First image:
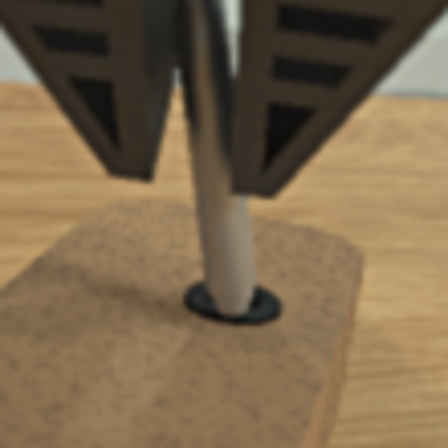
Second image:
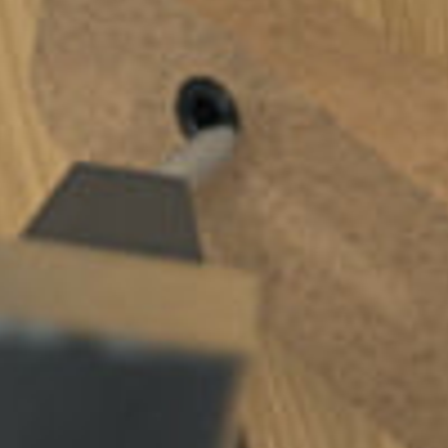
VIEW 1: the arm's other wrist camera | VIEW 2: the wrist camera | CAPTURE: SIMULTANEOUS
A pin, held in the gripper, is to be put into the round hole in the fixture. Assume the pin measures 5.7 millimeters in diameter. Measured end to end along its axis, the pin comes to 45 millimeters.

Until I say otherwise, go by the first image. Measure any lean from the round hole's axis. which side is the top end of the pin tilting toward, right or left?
left

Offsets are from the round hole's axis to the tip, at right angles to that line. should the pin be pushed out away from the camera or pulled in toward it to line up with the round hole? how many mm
pushed out away from the camera, 5 mm

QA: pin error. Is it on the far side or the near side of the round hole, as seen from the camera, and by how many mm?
Near side, 5 mm

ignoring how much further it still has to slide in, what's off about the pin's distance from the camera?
it's too close
